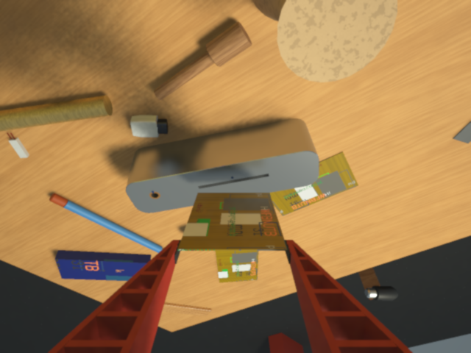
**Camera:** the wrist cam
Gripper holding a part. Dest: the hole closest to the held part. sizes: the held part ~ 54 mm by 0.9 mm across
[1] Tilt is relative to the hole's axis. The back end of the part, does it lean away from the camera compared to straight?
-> No

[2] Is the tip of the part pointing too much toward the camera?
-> No

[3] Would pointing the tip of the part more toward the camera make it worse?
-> No

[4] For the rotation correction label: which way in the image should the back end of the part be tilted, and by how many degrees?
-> Right, 2°

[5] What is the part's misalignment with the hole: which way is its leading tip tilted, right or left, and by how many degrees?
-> Right, 2 degrees

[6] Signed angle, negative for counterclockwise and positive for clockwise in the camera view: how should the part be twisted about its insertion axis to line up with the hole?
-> -12°

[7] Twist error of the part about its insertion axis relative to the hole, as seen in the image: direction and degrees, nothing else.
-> clockwise 12°

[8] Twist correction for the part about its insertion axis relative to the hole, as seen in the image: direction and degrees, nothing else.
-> counterclockwise 12°
